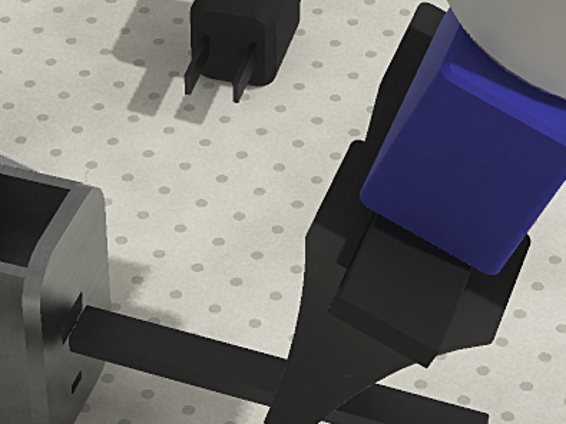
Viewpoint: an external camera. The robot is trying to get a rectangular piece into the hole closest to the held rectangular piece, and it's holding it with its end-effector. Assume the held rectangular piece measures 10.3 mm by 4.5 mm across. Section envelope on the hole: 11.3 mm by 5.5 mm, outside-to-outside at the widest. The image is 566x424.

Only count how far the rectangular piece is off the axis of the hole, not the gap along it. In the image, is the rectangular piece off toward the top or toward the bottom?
Bottom

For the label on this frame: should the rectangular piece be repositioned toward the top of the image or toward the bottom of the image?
Top

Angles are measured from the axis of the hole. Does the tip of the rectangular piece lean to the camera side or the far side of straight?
It leans to the camera side, by 2.7°.

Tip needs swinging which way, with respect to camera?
Away from the camera.

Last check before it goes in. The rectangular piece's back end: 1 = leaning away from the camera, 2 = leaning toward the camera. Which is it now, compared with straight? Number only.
1
